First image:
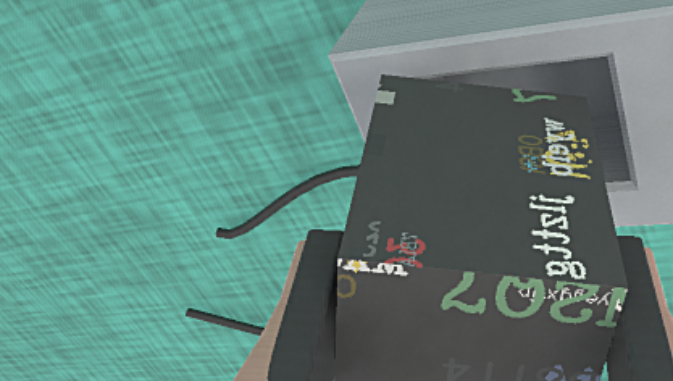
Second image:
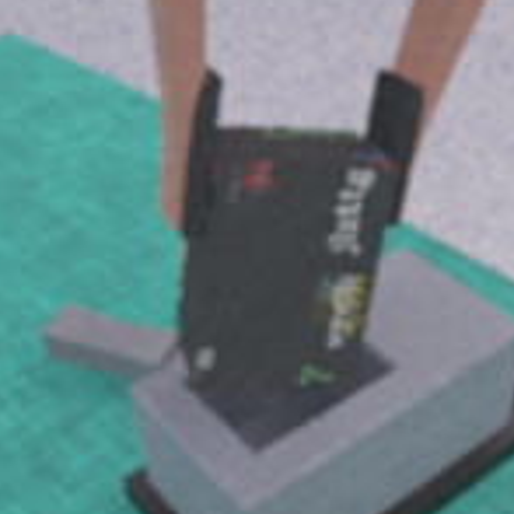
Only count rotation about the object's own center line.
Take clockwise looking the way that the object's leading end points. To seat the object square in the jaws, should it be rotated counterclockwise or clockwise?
Counterclockwise
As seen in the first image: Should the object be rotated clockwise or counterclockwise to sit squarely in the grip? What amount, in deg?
Counterclockwise, 6°
